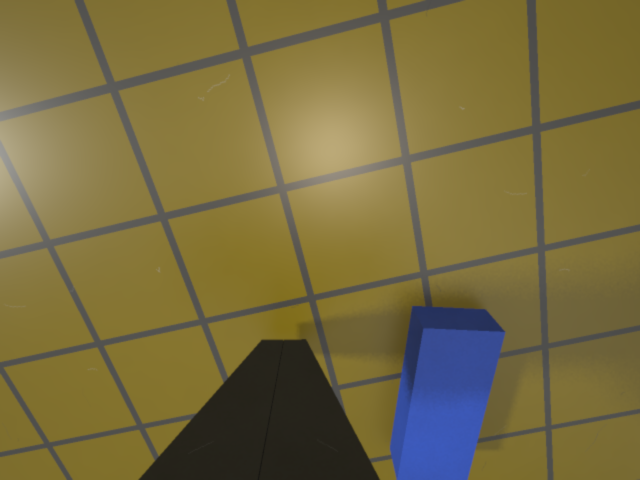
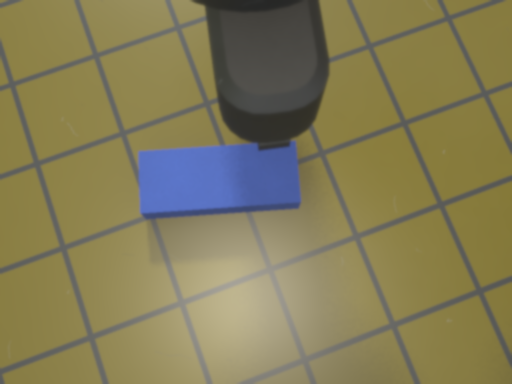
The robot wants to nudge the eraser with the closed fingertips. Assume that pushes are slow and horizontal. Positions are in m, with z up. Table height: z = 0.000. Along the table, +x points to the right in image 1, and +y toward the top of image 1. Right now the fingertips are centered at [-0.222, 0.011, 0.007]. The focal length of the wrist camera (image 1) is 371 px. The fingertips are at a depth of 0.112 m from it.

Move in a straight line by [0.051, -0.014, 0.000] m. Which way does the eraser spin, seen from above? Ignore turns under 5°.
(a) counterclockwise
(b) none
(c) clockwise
c

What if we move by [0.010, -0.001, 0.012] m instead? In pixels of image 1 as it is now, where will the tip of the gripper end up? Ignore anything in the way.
[317, 385]

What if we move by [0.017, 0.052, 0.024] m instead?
[352, 205]

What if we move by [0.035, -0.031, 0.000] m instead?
[393, 432]
